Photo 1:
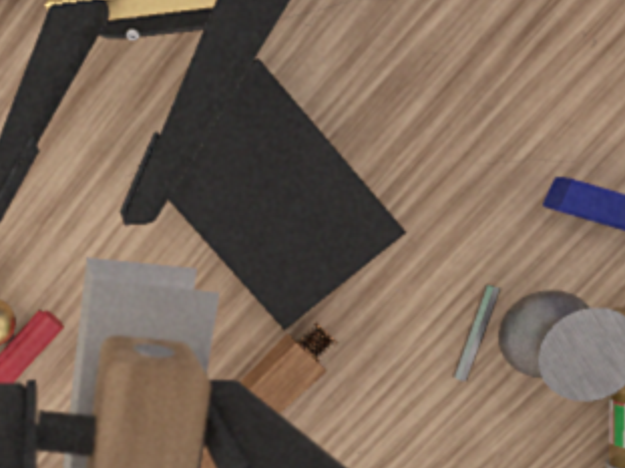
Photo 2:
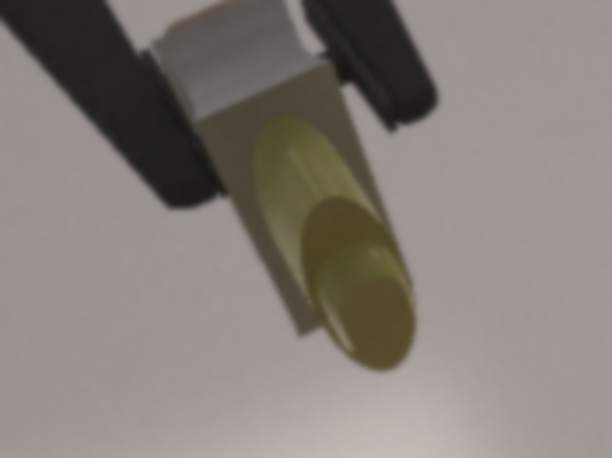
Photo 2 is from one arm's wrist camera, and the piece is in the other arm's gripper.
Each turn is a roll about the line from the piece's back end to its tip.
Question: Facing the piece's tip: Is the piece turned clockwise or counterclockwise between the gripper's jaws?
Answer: counterclockwise
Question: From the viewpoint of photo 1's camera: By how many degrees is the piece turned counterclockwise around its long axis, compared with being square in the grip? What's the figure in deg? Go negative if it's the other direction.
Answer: -6
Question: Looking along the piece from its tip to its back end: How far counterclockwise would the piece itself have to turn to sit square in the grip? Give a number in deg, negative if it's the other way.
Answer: -6
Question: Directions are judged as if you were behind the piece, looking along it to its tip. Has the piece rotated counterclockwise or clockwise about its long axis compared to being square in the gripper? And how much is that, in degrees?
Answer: clockwise, 6 degrees
